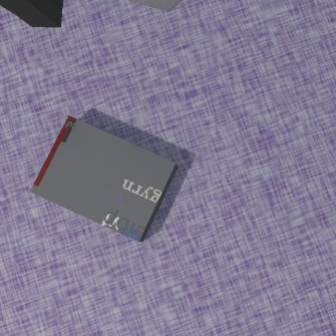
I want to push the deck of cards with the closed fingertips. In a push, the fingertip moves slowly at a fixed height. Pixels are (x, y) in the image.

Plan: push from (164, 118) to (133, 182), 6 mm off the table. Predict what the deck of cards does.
It slides, and turns clockwise by about 30° (seen from above).
